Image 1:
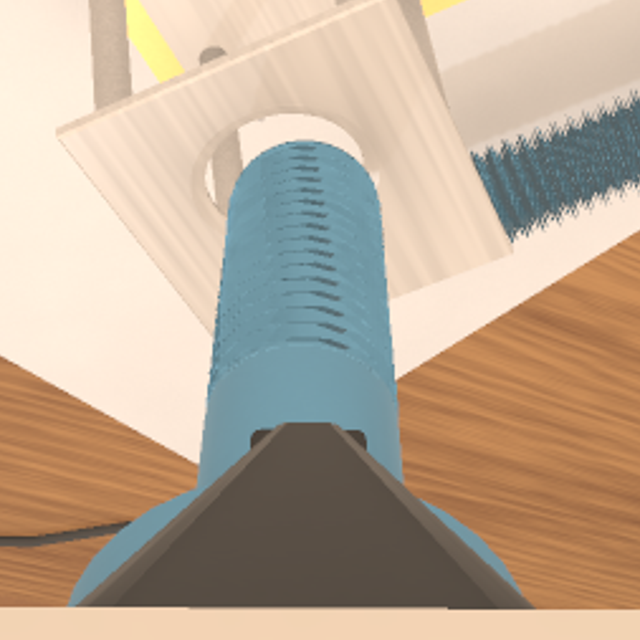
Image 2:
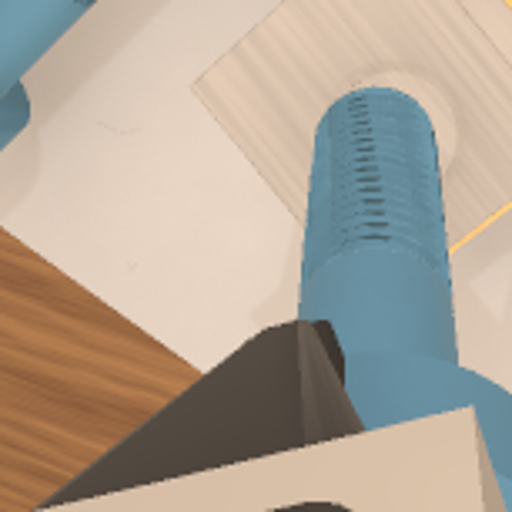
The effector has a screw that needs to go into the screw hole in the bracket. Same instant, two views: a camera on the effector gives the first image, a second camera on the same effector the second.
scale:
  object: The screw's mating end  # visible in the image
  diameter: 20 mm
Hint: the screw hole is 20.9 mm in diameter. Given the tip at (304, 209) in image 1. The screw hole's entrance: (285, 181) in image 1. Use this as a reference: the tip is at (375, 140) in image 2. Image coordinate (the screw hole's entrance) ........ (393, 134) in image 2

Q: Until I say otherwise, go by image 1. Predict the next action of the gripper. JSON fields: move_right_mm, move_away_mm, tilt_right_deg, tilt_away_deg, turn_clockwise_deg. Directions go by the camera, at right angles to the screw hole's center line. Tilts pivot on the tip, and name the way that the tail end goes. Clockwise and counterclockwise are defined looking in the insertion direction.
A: {"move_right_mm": -1.9, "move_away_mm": -0.3, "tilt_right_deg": 5, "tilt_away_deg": 21, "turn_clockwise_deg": 0}
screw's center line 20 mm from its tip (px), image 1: (303, 280)
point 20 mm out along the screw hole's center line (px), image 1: (303, 293)
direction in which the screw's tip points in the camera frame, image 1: [0.00, -0.57, 0.82]
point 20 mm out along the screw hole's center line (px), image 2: (366, 151)
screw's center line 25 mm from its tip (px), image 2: (375, 213)
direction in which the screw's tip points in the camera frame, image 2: [0.00, -0.57, 0.82]
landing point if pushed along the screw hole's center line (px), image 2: (382, 136)
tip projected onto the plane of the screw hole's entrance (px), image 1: (300, 180)

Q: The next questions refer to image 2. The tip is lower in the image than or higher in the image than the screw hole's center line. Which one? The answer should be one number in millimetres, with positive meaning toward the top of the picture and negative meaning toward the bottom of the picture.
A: -0.4

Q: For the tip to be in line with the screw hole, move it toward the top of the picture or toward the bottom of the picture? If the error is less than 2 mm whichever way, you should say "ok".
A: ok

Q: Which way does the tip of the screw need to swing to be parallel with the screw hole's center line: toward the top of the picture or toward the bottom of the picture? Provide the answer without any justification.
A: down
